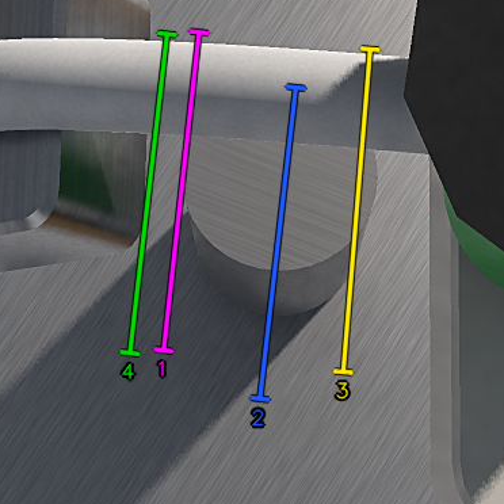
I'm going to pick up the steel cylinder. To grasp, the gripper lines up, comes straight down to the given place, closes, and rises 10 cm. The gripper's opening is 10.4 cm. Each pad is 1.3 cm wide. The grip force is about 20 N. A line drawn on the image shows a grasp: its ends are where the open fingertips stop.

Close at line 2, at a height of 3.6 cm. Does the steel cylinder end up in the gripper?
Yes
